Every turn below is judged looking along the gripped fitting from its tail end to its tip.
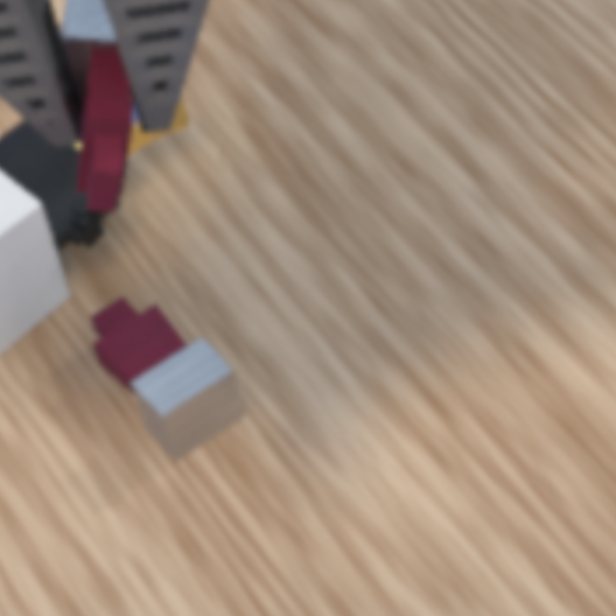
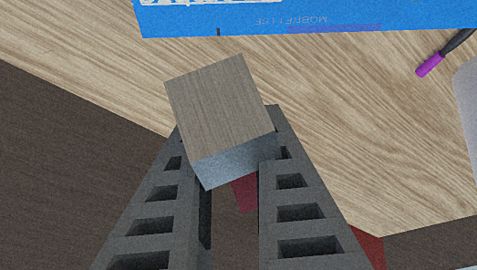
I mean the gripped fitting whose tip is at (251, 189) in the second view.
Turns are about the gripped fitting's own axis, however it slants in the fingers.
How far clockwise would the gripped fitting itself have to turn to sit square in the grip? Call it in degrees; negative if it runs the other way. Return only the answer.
18
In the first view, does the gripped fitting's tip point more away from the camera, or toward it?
toward
